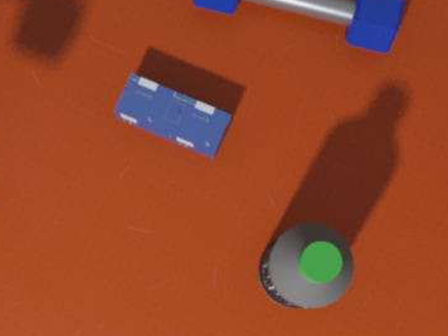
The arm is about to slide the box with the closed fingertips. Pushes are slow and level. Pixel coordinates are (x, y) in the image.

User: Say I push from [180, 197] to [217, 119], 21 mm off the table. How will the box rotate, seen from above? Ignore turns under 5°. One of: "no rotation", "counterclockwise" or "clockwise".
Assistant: counterclockwise
